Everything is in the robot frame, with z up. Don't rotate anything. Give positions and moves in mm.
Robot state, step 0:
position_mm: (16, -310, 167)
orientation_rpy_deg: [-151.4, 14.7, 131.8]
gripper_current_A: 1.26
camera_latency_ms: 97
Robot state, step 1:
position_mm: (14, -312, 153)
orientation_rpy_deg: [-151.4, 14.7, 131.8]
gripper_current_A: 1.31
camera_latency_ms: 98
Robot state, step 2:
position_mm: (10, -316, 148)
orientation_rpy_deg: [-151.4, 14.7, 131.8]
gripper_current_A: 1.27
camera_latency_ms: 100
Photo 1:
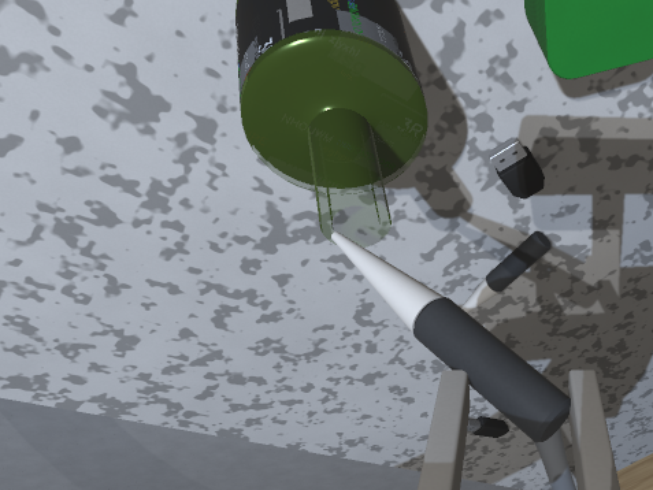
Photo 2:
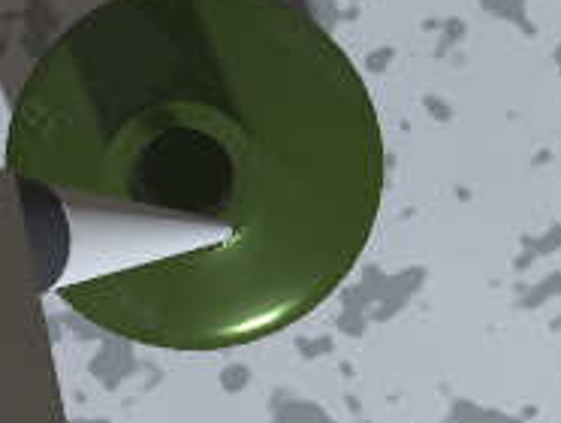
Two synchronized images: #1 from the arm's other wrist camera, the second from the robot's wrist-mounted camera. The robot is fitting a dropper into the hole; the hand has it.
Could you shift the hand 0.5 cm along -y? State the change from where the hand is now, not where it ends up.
(0, -5, 0)

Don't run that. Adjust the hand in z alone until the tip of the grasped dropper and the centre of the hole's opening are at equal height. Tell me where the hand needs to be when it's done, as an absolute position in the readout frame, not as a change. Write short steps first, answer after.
Now at (10, -316, 148)
Move by (0, 0, -8)
x: 10 + 0 = 10
y: -316 + 0 = -316
z: 148 - 8 = 140
=> (10, -316, 140)
